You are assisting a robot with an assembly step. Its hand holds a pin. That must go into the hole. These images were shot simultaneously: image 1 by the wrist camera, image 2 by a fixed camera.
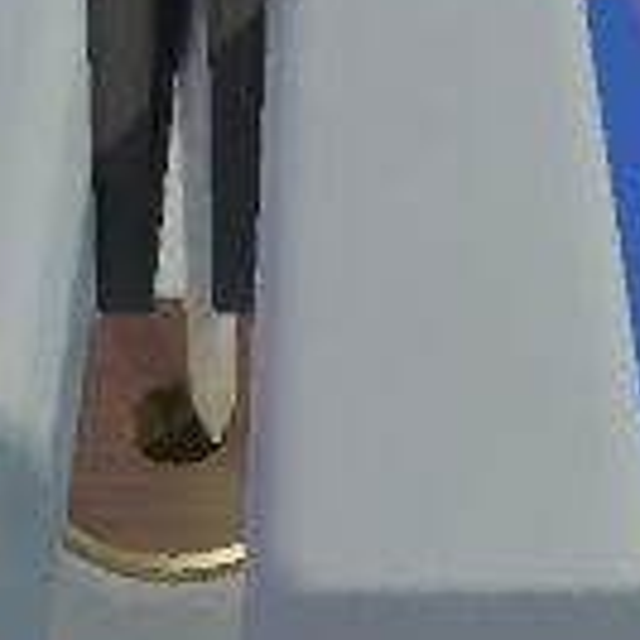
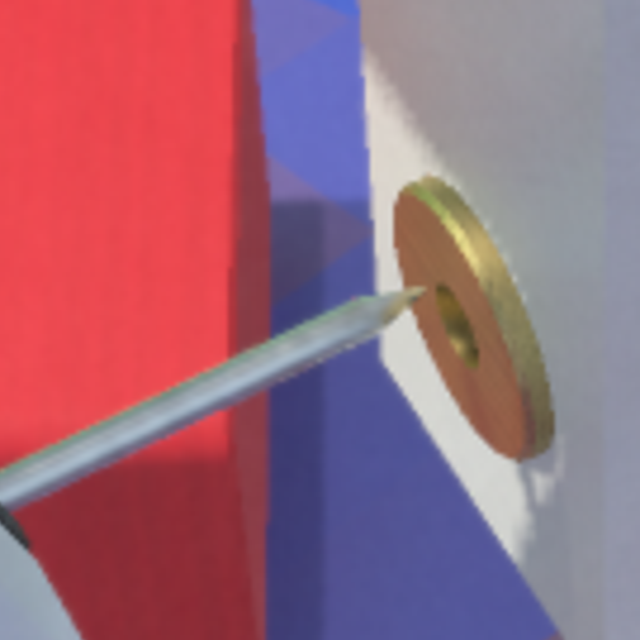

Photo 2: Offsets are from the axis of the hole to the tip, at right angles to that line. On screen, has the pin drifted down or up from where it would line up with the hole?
Up
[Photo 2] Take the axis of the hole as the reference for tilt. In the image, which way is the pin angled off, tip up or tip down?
Tip up
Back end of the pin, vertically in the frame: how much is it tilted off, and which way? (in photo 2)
2.5°, down
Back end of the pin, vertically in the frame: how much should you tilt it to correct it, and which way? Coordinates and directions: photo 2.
2.5°, up
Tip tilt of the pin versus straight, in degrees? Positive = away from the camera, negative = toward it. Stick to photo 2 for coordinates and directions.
-3.8°
